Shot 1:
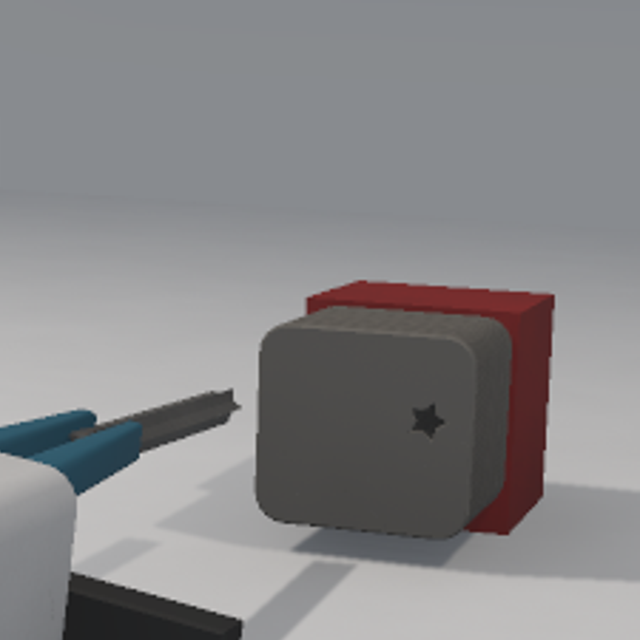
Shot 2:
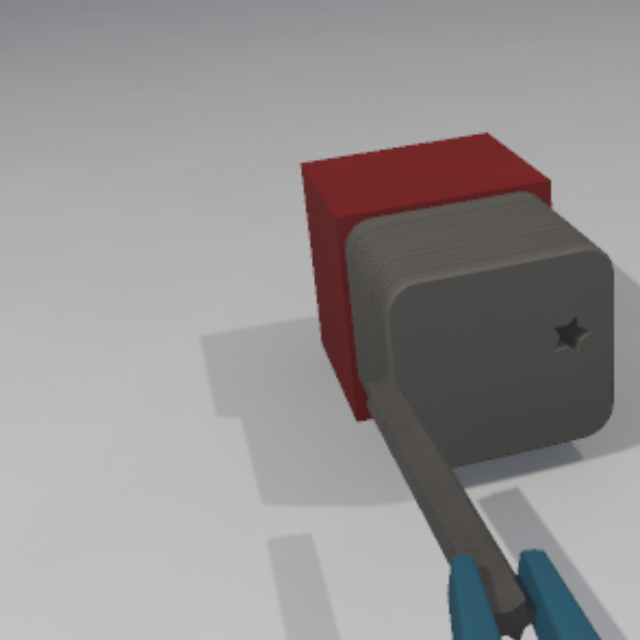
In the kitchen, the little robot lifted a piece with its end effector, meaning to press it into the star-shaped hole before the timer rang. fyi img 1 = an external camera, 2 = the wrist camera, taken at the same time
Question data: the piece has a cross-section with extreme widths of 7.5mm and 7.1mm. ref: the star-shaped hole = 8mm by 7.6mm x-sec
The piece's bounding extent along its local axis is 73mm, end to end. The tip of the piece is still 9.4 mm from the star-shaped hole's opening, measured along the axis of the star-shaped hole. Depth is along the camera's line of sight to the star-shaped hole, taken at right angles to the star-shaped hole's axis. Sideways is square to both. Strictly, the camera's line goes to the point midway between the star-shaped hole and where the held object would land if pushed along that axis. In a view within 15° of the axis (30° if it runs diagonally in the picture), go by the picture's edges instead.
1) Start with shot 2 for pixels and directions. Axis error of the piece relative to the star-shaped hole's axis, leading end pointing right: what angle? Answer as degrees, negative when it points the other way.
-1
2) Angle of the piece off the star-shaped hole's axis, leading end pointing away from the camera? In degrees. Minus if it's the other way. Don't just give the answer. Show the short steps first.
Leading end at (382, 391)
50 mm back along its center line: (462, 533)
If it were straight, that would be at (462, 545)
The difference has a component of 9.7 px towards the camera
At about 5.24 px/mm, that's 9.7 / 5.24 = 1.9 mm
Its rear end leans asin(1.9 / 50) = 2° that way, so its leading end points away from the camera
Answer: 2
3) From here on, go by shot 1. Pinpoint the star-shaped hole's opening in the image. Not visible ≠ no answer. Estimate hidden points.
(426, 421)
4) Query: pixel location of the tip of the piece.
(225, 404)
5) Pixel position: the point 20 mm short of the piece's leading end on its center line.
(191, 415)
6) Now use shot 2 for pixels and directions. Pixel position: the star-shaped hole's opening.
(570, 335)
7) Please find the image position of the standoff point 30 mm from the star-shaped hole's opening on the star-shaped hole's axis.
(634, 404)
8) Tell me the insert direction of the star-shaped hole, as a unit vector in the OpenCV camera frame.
[-0.11, -0.26, 0.96]
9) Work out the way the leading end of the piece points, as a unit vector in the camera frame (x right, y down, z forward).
[-0.11, -0.22, 0.97]
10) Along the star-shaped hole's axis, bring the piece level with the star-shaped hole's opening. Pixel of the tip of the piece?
(371, 369)
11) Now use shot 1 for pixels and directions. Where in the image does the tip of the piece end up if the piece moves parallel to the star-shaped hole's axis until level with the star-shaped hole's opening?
(240, 397)
